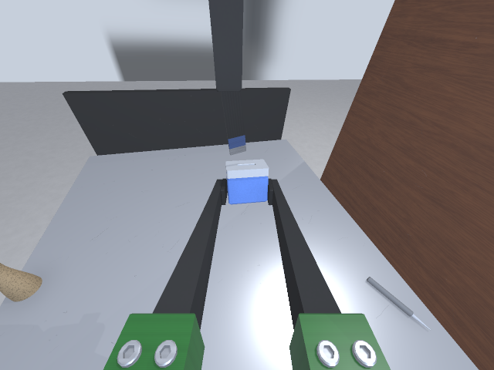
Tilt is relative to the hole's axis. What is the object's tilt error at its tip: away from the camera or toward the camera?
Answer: The tip is off by 10.9° away from the camera.
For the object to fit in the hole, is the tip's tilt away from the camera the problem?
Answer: Yes
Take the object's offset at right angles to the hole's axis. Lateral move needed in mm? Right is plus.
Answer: 4.7 mm
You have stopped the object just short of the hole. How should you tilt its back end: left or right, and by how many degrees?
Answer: Right, 4.1°
